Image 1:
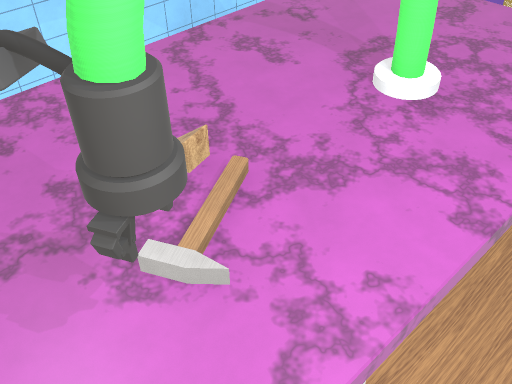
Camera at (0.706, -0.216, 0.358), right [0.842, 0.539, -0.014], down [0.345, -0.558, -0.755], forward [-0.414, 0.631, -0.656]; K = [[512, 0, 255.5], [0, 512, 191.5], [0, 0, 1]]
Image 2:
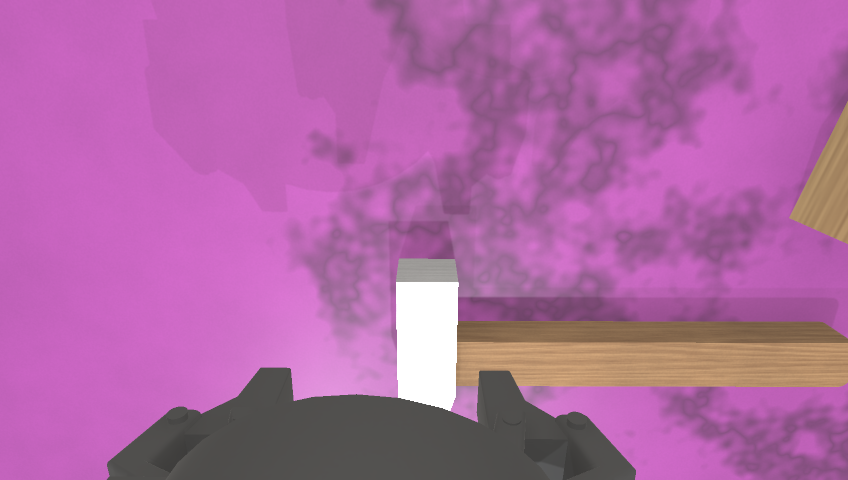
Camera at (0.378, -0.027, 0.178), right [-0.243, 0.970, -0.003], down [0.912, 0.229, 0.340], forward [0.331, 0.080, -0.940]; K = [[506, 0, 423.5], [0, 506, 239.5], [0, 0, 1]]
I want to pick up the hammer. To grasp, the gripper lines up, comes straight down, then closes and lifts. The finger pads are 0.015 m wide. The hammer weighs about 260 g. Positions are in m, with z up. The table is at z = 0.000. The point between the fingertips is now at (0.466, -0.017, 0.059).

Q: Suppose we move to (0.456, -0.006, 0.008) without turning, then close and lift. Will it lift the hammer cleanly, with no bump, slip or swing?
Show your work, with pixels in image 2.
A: Open fingertips: (360, 288) and (501, 290)
Their height above the table: 0.008 m
Way in: clear.
The fingers overlap it by 0.013 m from their tips.
Width at the pads: 0.020 m
Once gripped, the pads press on it head-on.
Weight: about 260 g
Center of mass: (450, 350), 0.026 m horizontally from the middle of where it's gripped
The pads can hold that.
Answer: Yes.

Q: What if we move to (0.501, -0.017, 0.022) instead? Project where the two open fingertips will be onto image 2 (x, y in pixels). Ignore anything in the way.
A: (302, 406) and (442, 408)

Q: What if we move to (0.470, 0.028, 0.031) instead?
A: (439, 375) and (591, 377)
